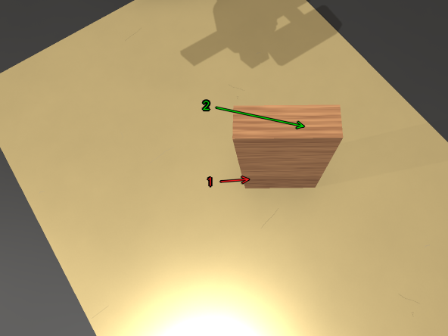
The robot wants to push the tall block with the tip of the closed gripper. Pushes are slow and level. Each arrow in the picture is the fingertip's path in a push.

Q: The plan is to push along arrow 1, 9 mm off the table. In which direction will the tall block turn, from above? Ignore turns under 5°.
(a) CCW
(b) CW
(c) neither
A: c
